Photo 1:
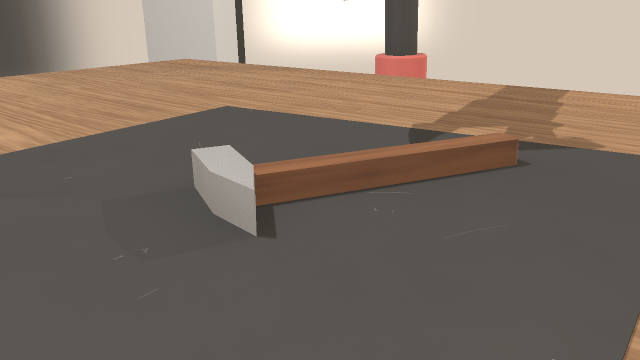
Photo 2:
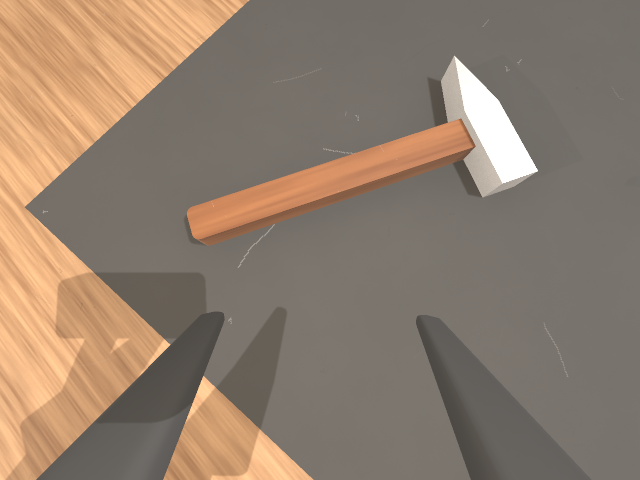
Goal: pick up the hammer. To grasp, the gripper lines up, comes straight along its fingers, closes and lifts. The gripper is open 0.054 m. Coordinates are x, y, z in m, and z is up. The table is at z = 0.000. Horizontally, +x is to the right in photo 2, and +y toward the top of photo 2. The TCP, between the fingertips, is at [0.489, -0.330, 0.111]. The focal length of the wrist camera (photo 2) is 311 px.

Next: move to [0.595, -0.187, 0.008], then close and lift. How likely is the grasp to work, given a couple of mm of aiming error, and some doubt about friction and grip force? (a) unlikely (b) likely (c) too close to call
b

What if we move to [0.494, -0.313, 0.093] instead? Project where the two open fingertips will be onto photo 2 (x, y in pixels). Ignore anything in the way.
[258, 266] and [412, 268]

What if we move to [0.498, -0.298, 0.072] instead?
[278, 237] and [405, 239]
